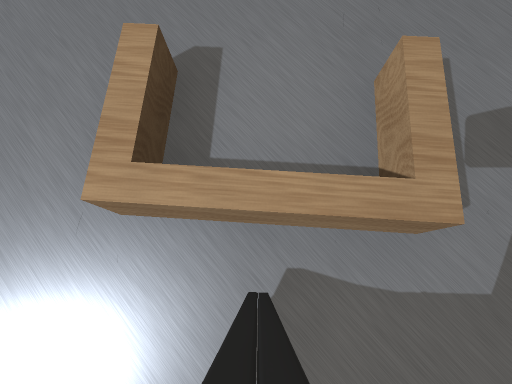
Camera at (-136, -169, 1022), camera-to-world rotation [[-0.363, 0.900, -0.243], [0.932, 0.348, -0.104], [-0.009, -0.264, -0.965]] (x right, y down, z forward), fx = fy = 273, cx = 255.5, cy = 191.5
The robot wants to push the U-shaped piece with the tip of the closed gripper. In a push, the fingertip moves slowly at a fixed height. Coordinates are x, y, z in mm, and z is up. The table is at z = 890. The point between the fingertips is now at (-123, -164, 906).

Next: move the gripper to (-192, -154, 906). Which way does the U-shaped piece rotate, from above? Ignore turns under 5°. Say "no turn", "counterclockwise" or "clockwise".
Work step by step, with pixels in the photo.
The push goes from (257, 302) to (333, 159).
In the photo, it goes mostly up.
The center of mass is at (271, 156).
The push's line passes right of the center of mass.
Pushing up, right of the center of mass, turns it counterclockwise.
Answer: counterclockwise
